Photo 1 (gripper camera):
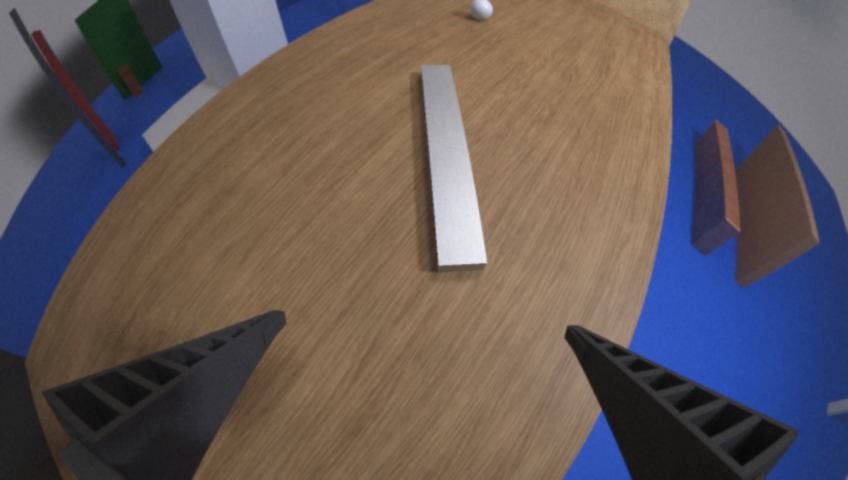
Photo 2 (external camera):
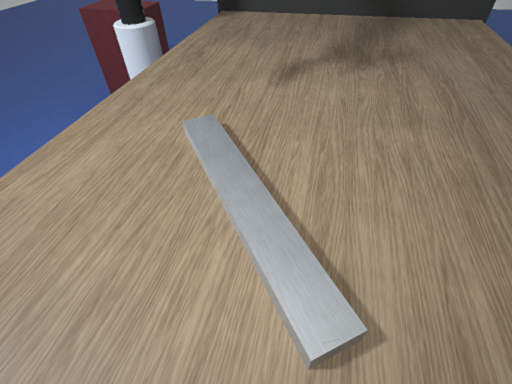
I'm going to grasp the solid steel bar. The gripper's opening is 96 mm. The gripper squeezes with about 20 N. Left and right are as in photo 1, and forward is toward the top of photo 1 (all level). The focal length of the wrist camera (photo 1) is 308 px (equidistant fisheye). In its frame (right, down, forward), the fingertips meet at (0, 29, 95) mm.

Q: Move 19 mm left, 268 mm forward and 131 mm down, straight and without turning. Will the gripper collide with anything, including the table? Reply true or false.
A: true
